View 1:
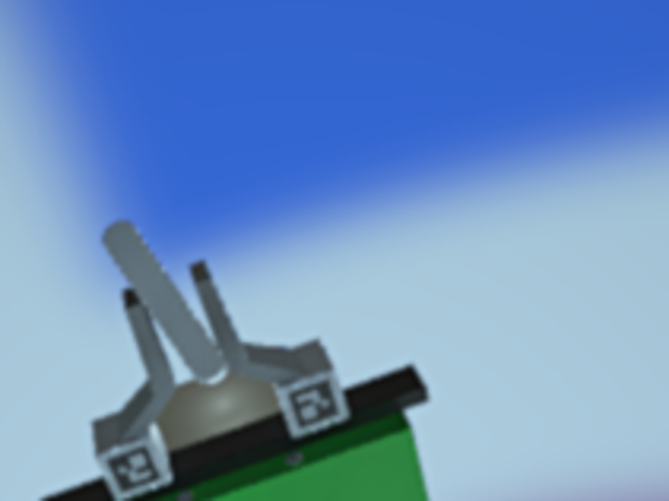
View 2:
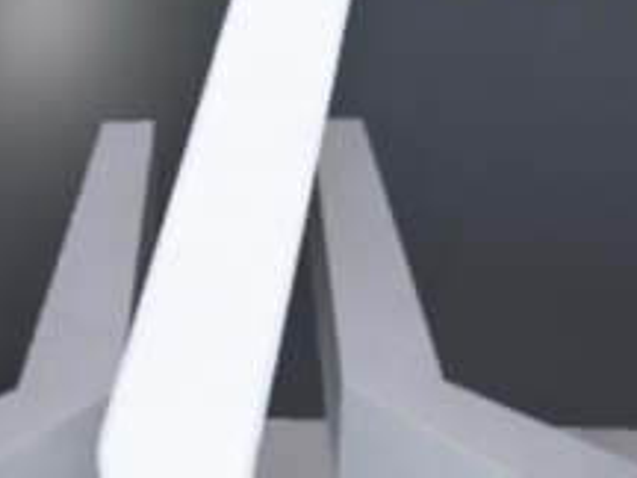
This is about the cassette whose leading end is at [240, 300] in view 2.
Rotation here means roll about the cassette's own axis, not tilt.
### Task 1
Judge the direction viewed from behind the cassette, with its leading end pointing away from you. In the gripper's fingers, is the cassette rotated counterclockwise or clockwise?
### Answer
Clockwise

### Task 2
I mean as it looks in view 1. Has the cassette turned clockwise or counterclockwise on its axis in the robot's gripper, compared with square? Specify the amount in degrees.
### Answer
Counterclockwise, 15°

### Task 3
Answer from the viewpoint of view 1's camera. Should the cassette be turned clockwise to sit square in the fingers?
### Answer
Yes
